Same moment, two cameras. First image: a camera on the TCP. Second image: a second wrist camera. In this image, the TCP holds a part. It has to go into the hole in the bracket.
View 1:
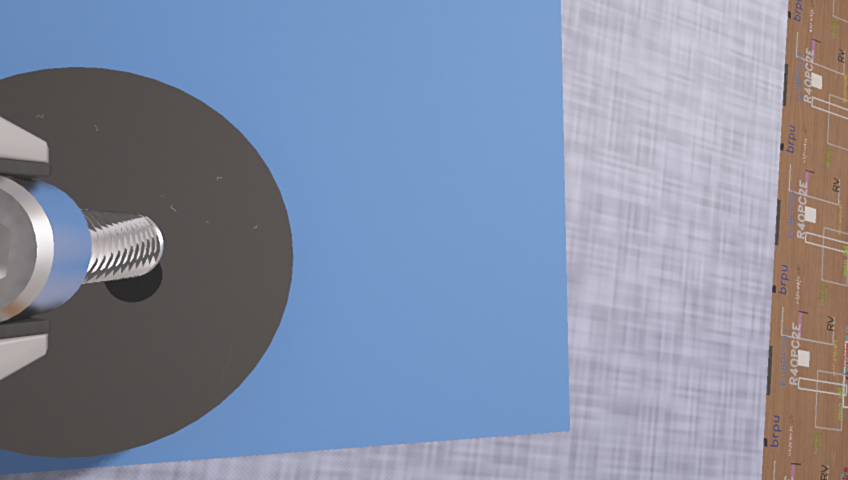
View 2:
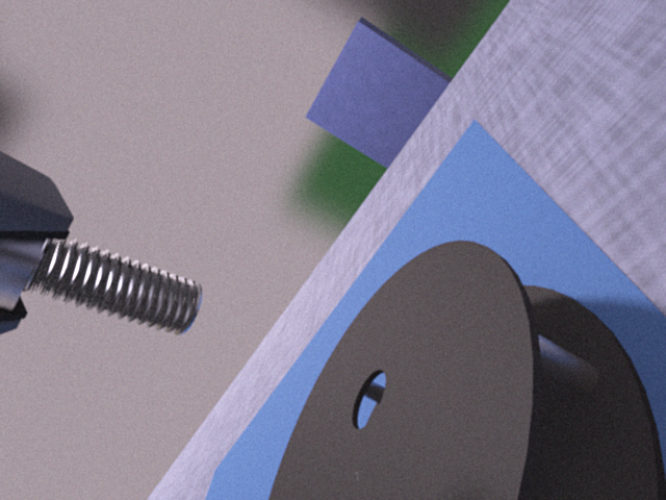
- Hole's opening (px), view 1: (133, 275)
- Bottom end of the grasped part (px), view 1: (133, 245)
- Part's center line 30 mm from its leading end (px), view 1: (20, 247)
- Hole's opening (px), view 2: (368, 398)
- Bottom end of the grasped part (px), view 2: (189, 309)
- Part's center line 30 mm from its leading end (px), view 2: (30, 258)
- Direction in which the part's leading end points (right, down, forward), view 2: [0.77, 0.37, 0.53]
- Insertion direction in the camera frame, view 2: [0.86, 0.48, 0.18]
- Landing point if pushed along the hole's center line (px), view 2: (359, 394)
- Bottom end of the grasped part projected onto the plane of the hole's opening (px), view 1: (152, 260)
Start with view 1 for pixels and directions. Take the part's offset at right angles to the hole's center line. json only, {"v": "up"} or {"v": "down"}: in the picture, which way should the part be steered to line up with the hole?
{"v": "down"}
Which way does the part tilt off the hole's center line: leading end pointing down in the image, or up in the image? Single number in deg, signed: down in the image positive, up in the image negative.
-6
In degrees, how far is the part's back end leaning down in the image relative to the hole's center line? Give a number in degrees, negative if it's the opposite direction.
6
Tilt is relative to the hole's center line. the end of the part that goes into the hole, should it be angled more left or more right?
left
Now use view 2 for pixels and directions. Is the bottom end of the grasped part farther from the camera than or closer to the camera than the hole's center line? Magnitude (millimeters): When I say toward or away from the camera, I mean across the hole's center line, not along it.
Farther, 5.6 mm
